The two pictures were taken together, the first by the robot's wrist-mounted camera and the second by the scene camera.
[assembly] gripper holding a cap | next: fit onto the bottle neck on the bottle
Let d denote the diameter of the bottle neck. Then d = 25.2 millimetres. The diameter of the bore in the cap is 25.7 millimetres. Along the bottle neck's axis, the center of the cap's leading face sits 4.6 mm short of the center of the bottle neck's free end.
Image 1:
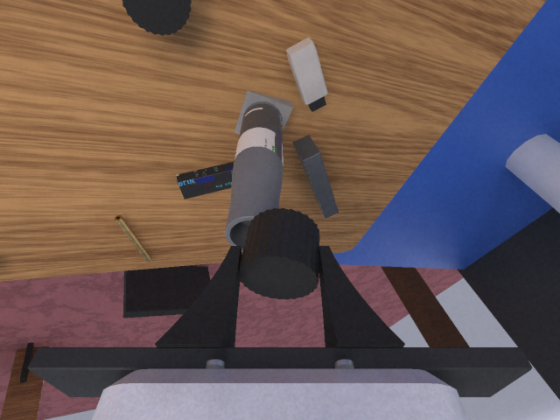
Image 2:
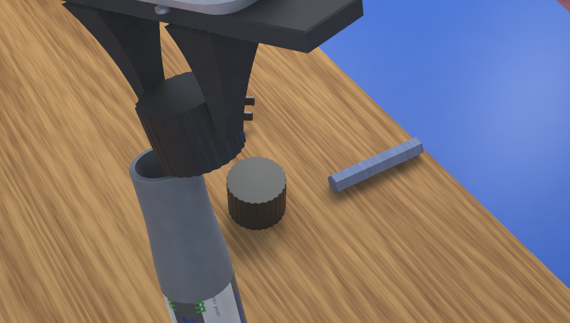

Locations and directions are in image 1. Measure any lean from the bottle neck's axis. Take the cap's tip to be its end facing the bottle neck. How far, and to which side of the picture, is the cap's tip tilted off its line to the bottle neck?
6° to the right
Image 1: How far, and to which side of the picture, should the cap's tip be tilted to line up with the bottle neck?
6° to the left
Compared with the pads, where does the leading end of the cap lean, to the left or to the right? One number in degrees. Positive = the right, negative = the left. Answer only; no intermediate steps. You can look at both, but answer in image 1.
6
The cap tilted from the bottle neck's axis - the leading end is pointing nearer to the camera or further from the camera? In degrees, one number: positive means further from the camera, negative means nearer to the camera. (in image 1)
-4
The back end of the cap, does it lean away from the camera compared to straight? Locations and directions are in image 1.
Yes
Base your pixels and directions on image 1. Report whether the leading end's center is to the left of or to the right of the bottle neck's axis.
Right
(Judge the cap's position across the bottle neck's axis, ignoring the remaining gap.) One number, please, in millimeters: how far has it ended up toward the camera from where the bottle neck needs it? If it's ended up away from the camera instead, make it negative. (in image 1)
+7.9 mm
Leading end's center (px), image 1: (284, 232)
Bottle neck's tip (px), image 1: (251, 236)
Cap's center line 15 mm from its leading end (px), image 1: (280, 261)
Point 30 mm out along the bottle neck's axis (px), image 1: (246, 292)
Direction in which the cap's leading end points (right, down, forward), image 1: [0.11, -0.72, 0.69]
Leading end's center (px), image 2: (203, 151)
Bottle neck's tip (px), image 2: (163, 161)
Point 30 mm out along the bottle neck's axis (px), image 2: (141, 87)
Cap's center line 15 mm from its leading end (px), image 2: (188, 114)
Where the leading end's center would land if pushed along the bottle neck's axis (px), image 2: (206, 162)
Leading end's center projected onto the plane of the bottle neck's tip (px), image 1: (283, 225)
